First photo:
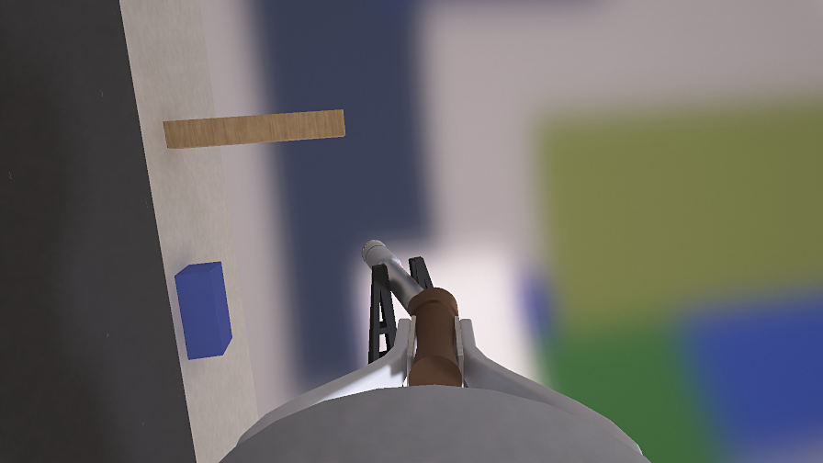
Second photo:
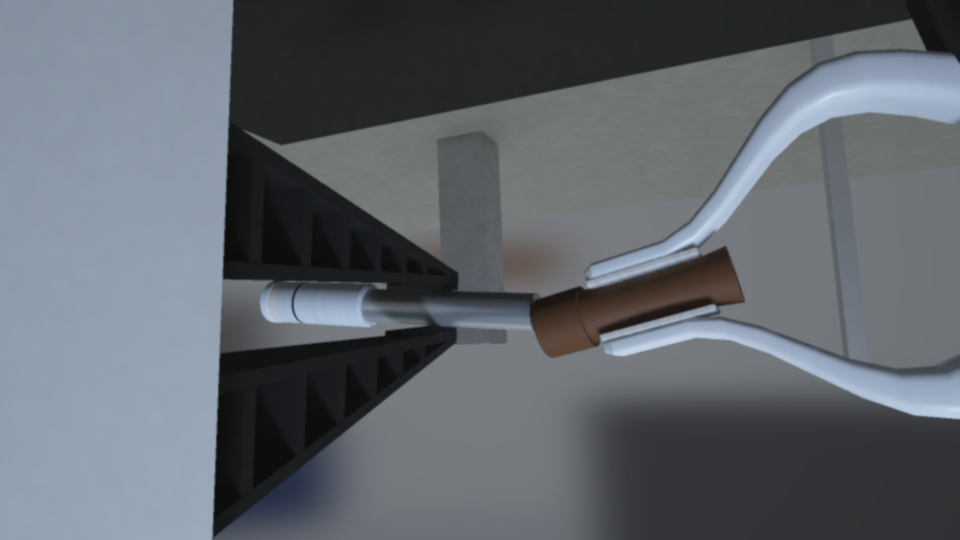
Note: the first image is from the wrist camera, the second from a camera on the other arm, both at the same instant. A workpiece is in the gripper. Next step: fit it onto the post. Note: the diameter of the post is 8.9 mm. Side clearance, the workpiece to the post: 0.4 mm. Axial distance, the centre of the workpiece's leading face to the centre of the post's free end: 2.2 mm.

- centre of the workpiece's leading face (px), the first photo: [435, 308]
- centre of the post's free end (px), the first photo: [421, 307]
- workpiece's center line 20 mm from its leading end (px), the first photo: [435, 336]
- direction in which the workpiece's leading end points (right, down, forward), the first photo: [0.05, -0.22, 0.97]
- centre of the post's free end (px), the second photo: [536, 312]
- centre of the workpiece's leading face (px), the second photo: [544, 328]
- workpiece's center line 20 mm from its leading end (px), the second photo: [627, 304]
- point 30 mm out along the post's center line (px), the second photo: [669, 317]
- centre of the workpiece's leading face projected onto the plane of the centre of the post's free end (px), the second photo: [535, 328]
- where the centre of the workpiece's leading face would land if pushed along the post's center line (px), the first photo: [432, 306]
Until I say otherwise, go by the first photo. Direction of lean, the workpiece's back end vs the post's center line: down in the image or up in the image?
down
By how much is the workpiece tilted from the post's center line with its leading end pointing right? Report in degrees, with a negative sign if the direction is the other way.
18
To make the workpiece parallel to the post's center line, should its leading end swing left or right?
left
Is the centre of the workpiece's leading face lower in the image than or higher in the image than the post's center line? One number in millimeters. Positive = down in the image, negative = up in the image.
0
